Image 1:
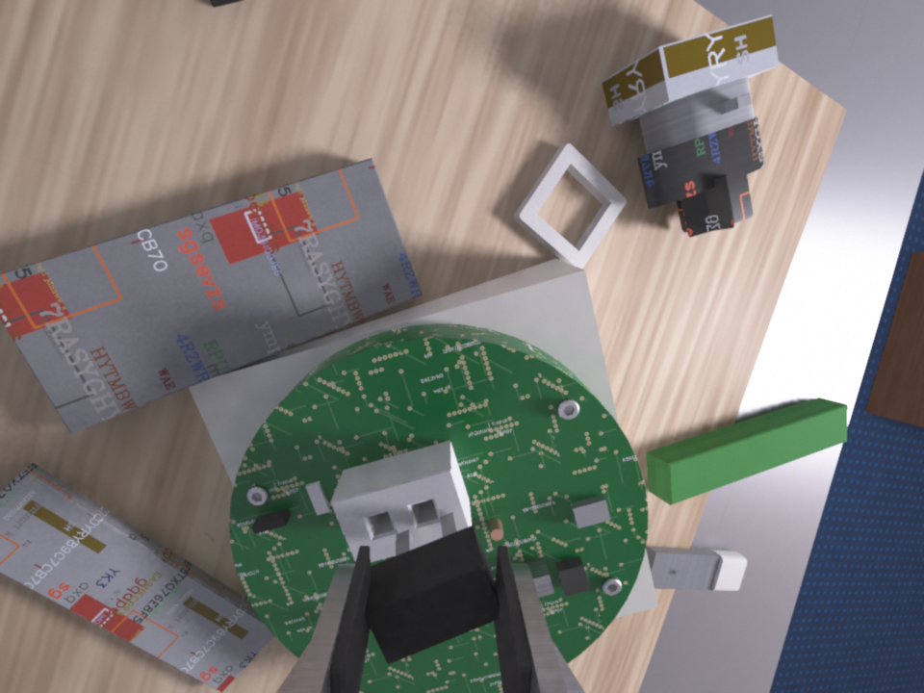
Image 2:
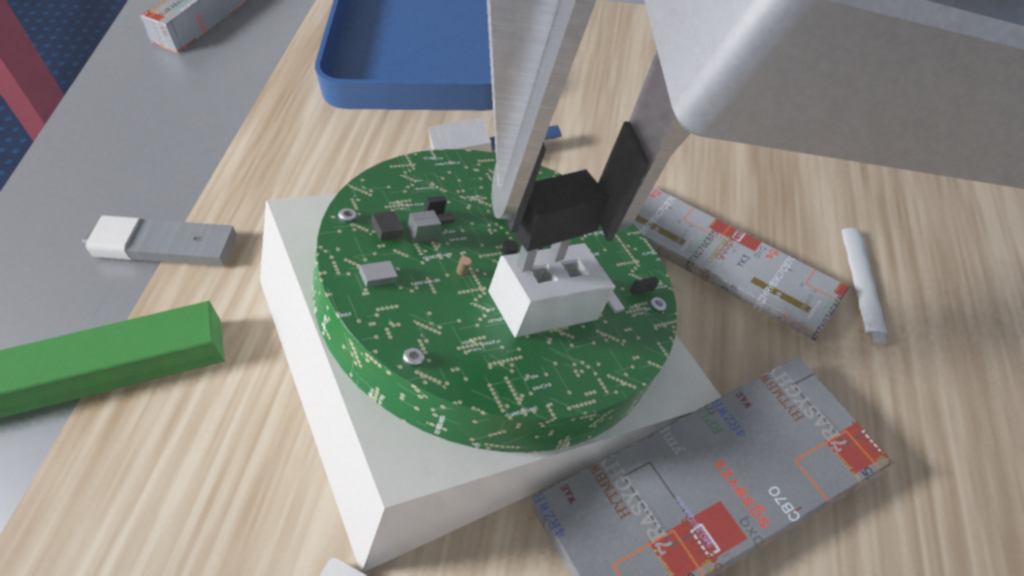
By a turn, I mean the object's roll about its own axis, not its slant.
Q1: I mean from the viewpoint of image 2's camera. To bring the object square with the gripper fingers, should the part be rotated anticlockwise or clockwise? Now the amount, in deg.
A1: Clockwise, 22 deg
